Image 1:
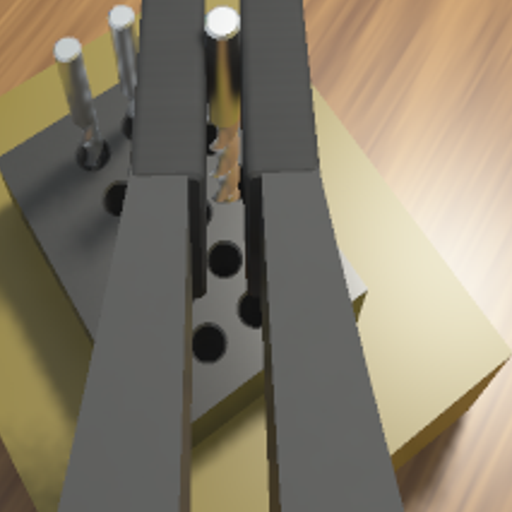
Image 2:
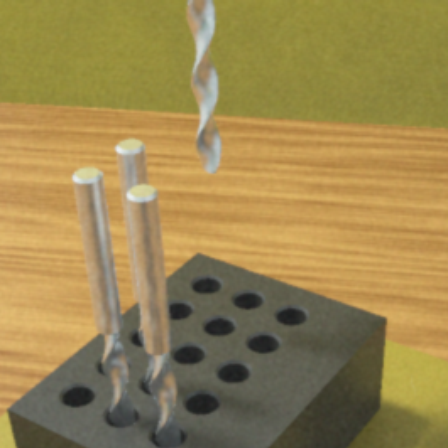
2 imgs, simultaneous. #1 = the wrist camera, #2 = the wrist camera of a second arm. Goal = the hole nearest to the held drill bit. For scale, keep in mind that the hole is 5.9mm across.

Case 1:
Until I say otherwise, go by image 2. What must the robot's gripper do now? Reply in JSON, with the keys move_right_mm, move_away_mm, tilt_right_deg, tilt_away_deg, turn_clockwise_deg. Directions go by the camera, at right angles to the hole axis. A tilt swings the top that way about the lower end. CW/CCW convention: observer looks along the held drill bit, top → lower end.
{"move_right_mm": 0.2, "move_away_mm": -0.3, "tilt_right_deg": 0, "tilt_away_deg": 0, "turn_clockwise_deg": 0}
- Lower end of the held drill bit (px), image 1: (225, 197)
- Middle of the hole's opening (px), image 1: (224, 259)
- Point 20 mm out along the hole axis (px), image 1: (223, 225)
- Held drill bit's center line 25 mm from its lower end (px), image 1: (224, 140)
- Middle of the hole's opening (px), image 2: (219, 325)
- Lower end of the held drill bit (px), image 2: (209, 167)
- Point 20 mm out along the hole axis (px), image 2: (214, 238)
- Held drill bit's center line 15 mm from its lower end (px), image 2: (204, 86)
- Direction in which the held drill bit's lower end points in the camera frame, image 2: [0.04, 0.75, 0.66]
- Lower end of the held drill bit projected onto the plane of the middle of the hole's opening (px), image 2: (218, 324)
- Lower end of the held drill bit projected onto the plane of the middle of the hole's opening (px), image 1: (226, 258)
